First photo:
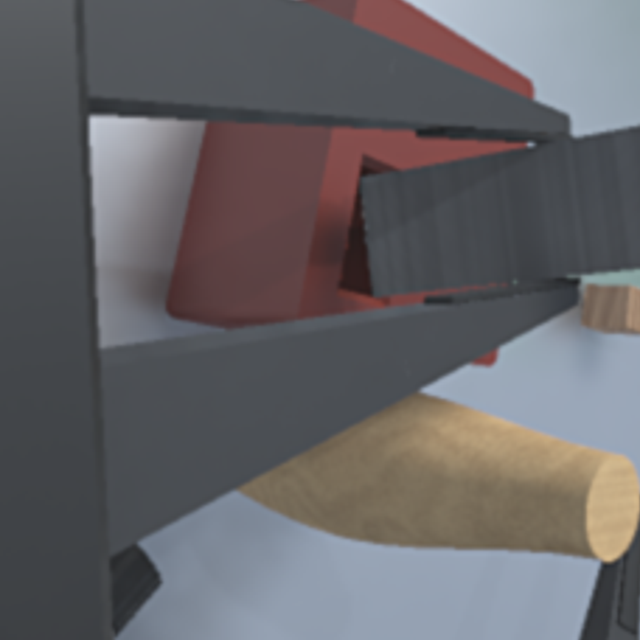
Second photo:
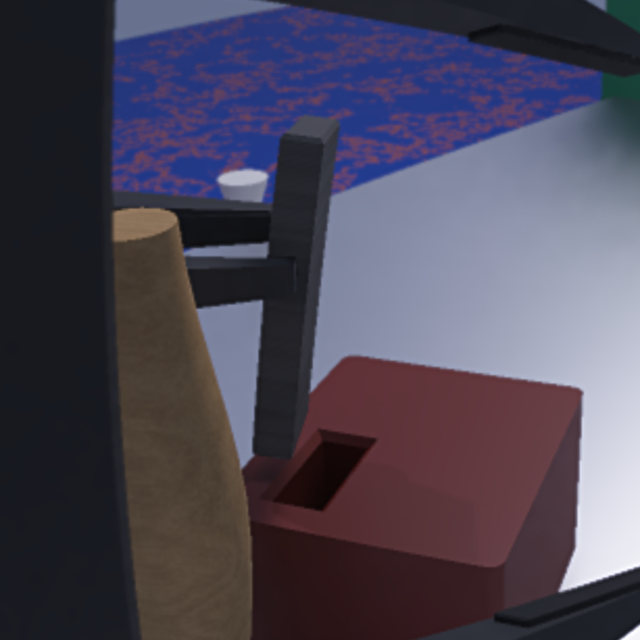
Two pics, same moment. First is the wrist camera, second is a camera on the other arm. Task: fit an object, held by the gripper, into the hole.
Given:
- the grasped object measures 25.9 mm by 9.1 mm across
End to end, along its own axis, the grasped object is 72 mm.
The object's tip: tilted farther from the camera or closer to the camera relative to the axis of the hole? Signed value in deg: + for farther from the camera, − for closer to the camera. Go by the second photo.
-4
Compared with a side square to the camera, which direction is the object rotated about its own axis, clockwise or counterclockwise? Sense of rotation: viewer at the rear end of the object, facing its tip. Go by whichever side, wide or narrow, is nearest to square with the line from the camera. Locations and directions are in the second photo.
Clockwise
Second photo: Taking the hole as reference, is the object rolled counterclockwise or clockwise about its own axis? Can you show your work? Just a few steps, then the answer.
Across its tip, its midline runs from (265, 432) to (296, 437)
Matched to the hole, that would run from (267, 430) to (294, 438)
So it's rolled about 17° counterclockwise
Answer: Counterclockwise
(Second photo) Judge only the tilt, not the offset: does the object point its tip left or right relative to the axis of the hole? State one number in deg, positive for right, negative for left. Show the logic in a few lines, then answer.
Tip at (280, 434)
50 mm back along its center line: (300, 226)
If it were straight, that would be at (263, 230)
The difference has a component of 36.6 px right
At about 4.62 px/mm, that's 36.6 / 4.62 = 7.9 mm
Its rear end leans asin(7.9 / 50) = 9° that way, so its tip points left
Answer: -9
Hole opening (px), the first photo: (375, 232)
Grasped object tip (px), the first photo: (376, 237)
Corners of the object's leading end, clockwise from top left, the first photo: (360, 182), (380, 183), (392, 290), (372, 293)
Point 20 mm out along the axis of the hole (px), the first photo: (439, 230)
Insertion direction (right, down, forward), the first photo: [-0.79, 0.03, 0.61]
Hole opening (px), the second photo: (320, 467)
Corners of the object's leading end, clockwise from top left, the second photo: (274, 411), (303, 415), (288, 460), (256, 455)
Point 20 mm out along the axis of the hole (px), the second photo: (314, 393)
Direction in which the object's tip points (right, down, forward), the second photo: [-0.18, 0.93, 0.31]
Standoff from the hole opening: 9.4 mm
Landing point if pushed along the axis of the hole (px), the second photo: (284, 469)
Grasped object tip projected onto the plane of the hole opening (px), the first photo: (347, 237)
